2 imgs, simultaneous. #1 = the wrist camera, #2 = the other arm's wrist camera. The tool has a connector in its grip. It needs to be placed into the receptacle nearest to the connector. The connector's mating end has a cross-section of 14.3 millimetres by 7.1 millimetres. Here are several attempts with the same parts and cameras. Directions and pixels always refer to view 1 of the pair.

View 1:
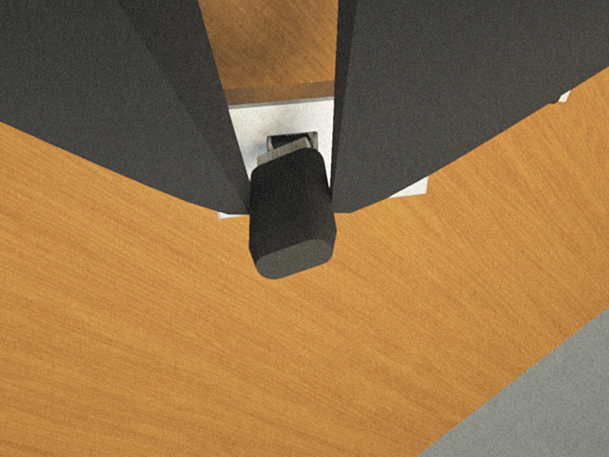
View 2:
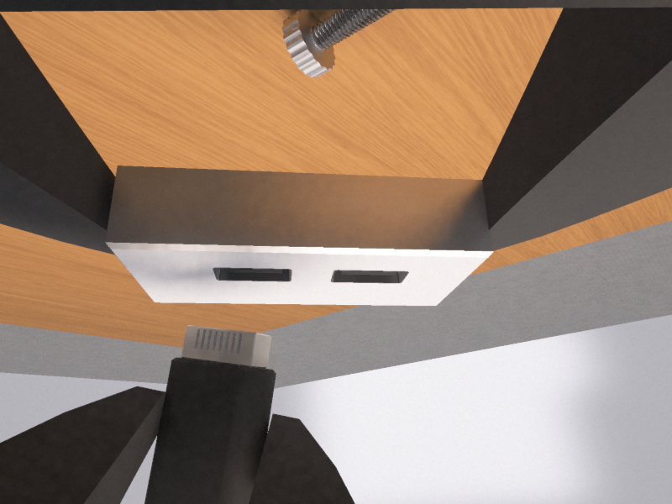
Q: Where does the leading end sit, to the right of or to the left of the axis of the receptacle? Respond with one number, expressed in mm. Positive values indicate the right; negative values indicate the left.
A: -2.8

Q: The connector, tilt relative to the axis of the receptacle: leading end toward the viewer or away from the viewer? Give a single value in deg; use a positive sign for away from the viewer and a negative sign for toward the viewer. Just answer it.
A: -6.9

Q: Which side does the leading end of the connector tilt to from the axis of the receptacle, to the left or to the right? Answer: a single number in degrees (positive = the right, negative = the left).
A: 9.7

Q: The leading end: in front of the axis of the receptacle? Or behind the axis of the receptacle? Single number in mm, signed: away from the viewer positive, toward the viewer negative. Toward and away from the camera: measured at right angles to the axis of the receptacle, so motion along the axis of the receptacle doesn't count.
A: -3.6

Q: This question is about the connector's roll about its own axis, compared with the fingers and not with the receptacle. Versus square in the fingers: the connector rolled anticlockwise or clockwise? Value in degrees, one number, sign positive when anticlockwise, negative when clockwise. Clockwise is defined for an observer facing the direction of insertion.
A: 21.4

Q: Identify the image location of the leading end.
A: (286,156)

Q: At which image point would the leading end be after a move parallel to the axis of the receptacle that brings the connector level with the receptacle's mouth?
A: (279,139)

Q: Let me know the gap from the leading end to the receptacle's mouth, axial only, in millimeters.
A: 11.9 mm

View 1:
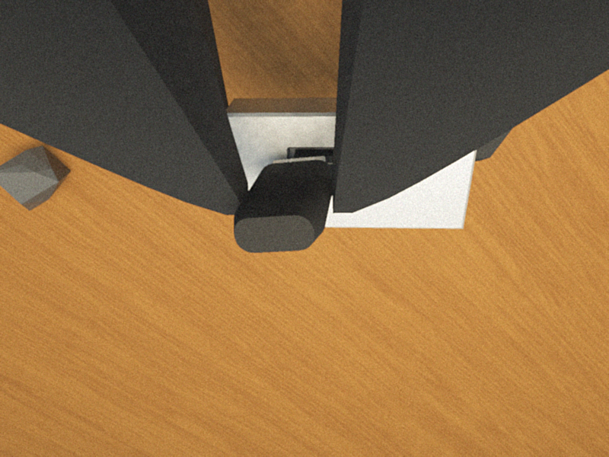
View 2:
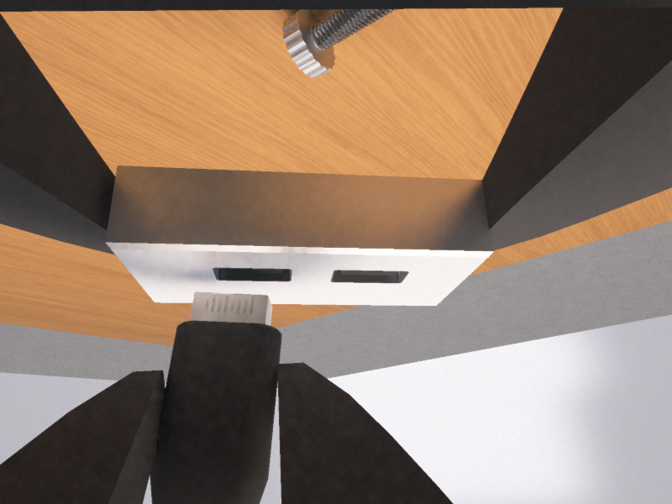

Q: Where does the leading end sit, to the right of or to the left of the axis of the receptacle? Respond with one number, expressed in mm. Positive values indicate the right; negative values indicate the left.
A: -3.3

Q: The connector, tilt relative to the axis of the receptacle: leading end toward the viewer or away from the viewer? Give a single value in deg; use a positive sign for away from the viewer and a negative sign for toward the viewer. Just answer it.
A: 2.8

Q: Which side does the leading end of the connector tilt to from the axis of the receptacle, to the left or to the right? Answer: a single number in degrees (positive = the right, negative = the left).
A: 4.6

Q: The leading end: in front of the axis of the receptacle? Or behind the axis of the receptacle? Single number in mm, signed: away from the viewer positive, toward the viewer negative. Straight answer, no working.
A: 1.5

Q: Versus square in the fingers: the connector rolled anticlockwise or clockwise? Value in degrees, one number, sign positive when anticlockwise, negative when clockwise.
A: 6.3

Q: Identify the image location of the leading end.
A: (300,170)

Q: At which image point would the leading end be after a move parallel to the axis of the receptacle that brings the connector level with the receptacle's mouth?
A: (301,163)

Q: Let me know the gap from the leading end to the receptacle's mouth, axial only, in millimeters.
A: 4.8 mm

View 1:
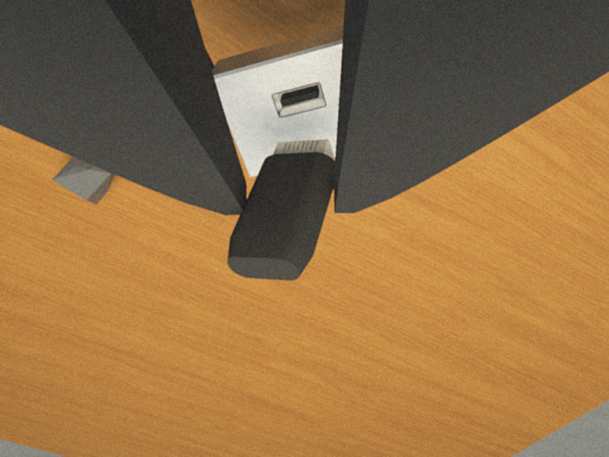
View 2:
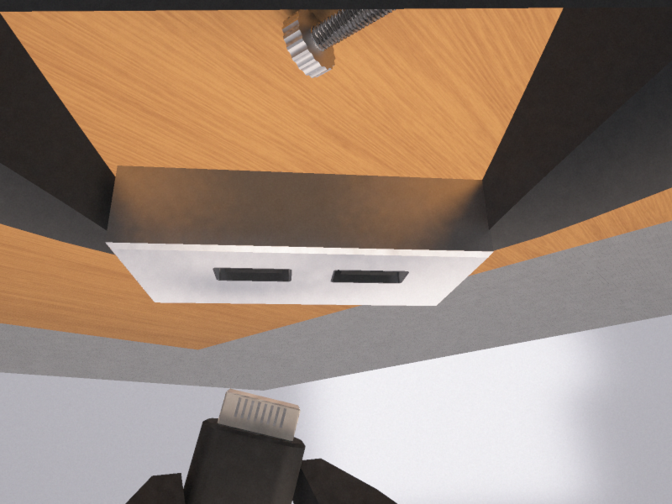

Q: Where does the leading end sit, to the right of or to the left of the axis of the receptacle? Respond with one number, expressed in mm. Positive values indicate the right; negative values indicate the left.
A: 4.6

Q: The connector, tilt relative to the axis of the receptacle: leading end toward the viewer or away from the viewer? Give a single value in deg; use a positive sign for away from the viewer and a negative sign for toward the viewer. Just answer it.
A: -15.6

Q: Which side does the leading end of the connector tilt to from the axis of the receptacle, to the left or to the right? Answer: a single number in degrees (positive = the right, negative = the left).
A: 7.7

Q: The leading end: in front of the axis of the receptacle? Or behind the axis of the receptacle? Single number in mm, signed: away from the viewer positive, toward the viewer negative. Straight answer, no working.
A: 3.0

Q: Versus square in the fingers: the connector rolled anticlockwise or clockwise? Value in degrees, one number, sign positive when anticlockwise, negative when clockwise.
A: 15.2

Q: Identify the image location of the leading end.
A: (306,150)

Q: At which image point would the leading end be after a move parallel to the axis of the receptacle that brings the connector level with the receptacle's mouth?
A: (312,112)

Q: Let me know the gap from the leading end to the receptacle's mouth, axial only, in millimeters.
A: 23.5 mm
